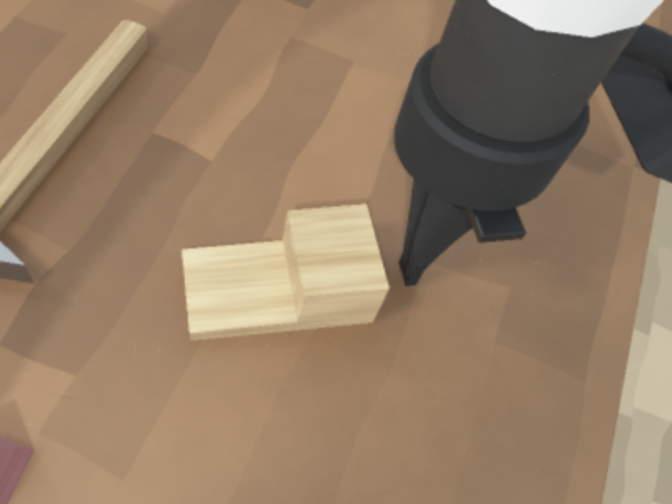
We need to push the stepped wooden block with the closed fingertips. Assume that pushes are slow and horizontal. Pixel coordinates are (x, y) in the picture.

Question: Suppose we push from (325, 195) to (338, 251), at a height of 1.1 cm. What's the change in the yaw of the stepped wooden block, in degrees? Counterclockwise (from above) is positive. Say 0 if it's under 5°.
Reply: -14
